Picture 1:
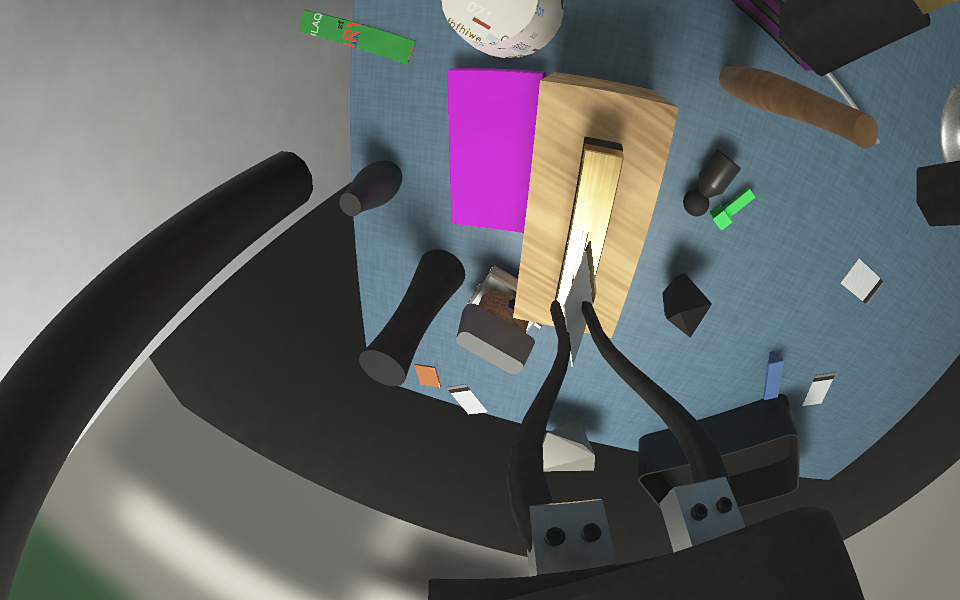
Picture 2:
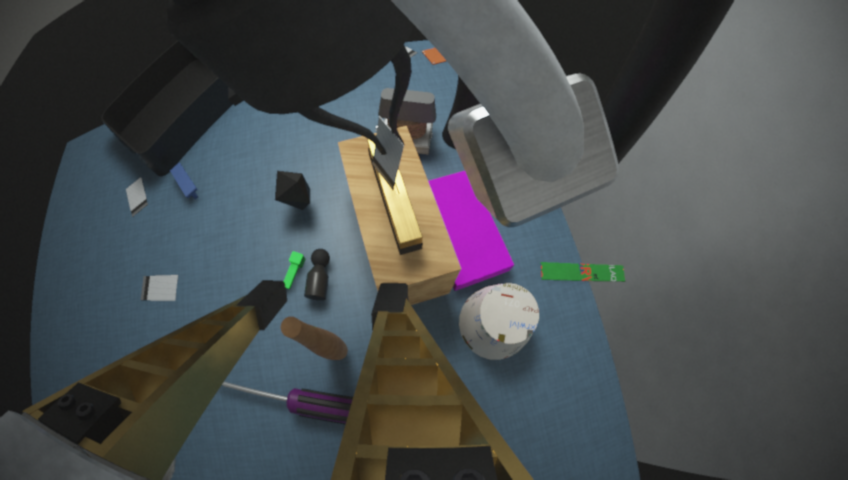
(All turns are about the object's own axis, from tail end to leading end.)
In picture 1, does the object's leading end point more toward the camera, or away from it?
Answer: Away
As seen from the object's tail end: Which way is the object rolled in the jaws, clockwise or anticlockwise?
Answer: Anticlockwise
